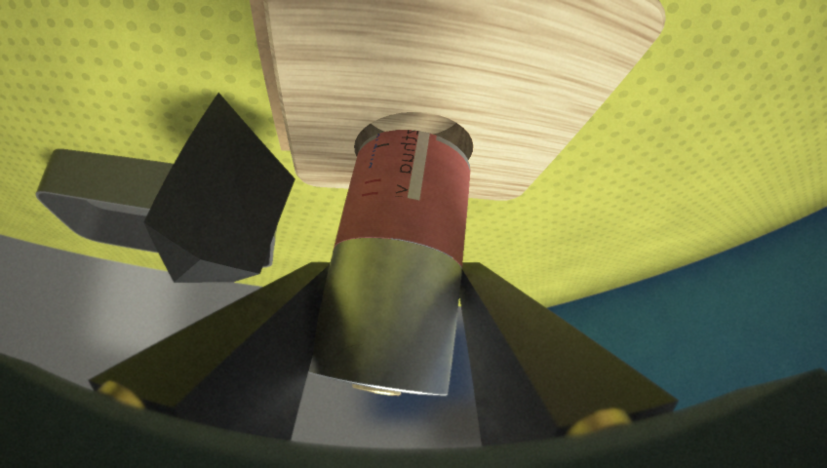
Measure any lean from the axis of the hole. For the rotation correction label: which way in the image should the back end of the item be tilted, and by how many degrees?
Right, 8°
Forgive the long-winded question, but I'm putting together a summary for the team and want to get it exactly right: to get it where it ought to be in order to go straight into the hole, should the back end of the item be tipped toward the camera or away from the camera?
Away
